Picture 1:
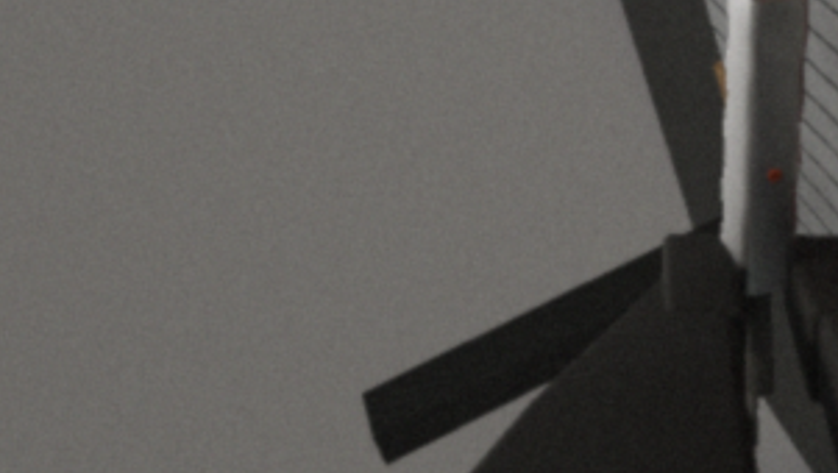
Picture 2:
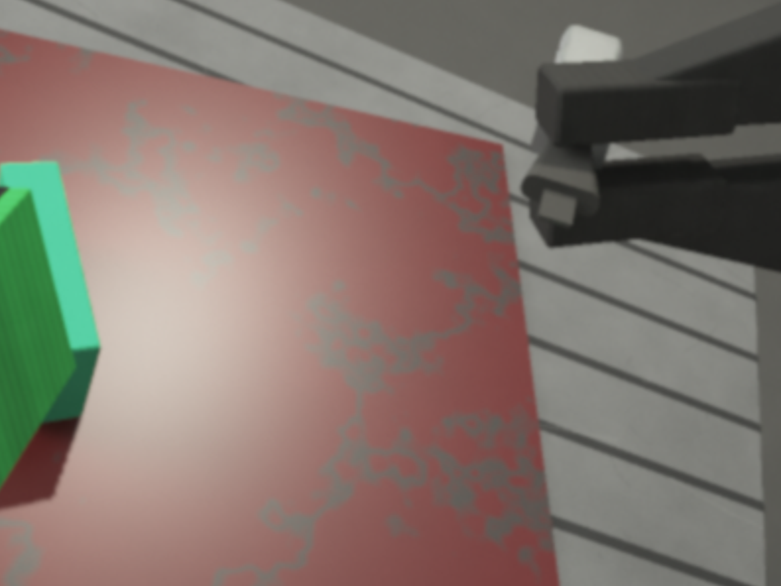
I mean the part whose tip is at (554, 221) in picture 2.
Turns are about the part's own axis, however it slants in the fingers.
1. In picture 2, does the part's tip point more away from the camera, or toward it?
Toward
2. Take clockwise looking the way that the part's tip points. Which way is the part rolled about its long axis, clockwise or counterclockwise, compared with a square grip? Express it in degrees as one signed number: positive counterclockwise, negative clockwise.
13
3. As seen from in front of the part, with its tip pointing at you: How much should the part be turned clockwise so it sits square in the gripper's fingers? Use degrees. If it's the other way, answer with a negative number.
-13
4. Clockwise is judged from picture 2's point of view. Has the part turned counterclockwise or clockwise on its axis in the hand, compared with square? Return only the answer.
Clockwise
